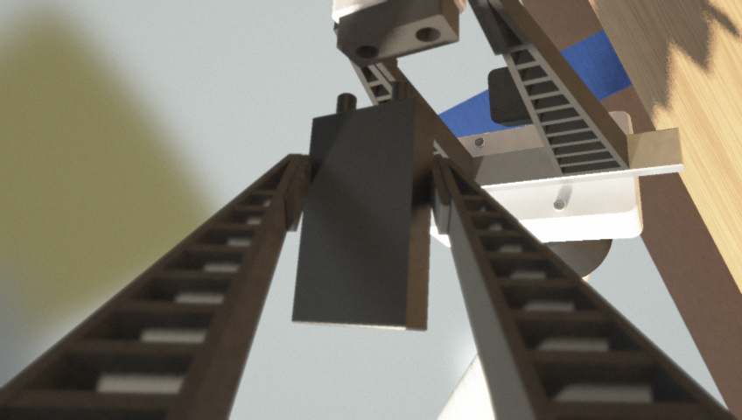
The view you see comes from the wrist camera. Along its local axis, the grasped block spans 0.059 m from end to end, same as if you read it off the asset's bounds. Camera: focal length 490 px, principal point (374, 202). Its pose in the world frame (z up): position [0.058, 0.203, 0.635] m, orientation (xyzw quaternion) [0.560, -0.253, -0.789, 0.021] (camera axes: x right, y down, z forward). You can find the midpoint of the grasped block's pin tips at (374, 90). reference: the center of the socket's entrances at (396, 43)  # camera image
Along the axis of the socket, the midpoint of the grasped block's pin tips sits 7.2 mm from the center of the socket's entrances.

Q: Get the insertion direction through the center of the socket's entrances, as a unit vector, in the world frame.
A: [0.00, 0.92, -0.38]
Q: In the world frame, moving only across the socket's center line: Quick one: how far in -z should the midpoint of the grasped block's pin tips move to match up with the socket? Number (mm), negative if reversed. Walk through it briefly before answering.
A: Move right ≈ 5.2 mm, along [-0.37, -0.35, -0.86]
Move away from the camera ≈ -10.2 mm, along [-0.93, 0.14, 0.34]
z: 5.2 × -0.86 + -10.2 × 0.34 = -7.9 mm
=> +7.9
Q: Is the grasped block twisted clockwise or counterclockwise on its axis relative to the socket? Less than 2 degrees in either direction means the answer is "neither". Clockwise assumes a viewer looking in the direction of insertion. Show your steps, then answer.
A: Across its tip, its midline runs from (339, 98) to (411, 82)
Matched to the socket, that would run from (339, 98) to (411, 82)
So it's rolled about 0°
=> neither
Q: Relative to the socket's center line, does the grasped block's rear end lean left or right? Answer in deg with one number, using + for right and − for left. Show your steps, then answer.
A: Tip at (374, 90)
50 mm back along its center line: (360, 285)
If it were straight, that would be at (365, 286)
The difference has a component of 4.9 px left
At about 4.32 px/mm, that's 4.9 / 4.32 = 1.1 mm
Its rear end leans asin(1.1 / 50) = 1° that way, so its tip points right
=> -1
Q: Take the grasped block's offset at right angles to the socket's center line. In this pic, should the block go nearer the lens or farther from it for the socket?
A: Nearer
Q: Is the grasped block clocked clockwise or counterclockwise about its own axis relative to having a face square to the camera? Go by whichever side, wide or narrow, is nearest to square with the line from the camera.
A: Counterclockwise
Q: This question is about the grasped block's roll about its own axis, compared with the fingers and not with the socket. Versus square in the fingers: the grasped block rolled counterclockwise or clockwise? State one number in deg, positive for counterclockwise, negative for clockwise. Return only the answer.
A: +31
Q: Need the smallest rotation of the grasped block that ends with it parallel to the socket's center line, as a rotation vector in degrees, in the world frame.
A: [1, 0, -1]
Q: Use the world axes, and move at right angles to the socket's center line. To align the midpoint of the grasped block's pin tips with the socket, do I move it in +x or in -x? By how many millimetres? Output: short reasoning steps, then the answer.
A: Move right ≈ 5.2 mm, along [-0.37, -0.35, -0.86]
Move away from the camera ≈ -10.2 mm, along [-0.93, 0.14, 0.34]
x: 5.2 × -0.37 + -10.2 × -0.93 = 7.6 mm
=> 7.6 mm +x
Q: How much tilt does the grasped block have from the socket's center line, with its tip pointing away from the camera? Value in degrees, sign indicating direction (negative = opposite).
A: 0
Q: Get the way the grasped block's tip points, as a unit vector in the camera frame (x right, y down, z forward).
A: [0.06, -0.96, 0.26]
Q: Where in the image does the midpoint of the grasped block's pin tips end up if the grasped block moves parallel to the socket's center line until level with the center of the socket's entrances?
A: (375, 65)
